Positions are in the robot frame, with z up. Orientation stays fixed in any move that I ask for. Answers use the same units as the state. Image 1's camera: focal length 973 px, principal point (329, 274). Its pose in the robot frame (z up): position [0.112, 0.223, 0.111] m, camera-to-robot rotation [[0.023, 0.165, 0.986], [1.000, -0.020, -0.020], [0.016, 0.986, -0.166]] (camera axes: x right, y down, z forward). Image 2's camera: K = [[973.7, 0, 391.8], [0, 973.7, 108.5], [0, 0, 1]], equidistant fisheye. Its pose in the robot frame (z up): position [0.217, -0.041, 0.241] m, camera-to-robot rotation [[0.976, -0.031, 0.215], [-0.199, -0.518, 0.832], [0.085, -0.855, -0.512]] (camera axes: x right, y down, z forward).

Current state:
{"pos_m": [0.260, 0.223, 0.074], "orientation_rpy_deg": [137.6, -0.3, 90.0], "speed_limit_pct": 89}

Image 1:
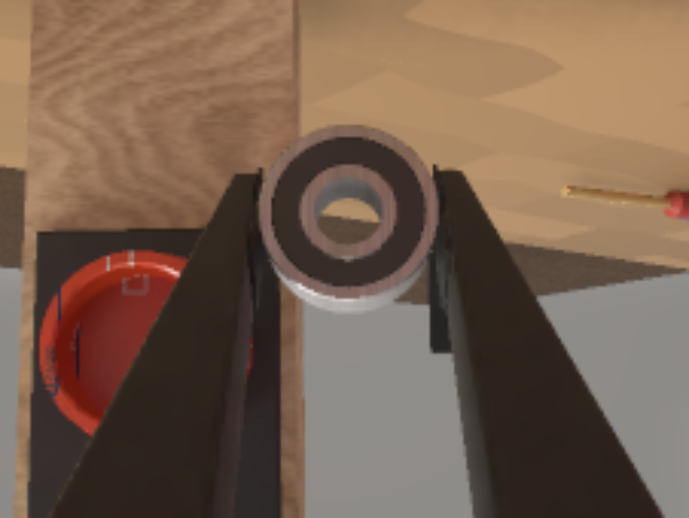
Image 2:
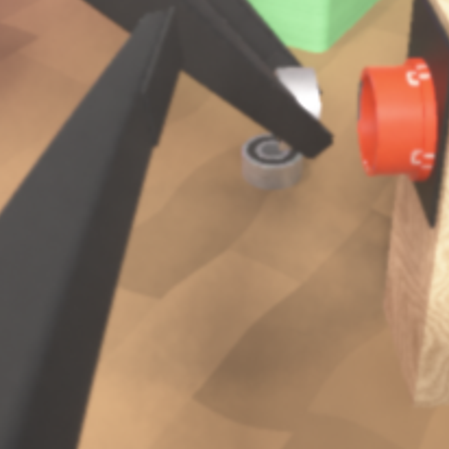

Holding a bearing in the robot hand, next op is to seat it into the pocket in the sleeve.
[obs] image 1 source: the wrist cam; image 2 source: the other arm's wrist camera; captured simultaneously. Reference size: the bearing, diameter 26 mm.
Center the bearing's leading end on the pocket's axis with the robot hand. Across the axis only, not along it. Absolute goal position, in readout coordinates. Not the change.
[0.260, 0.188, 0.090]
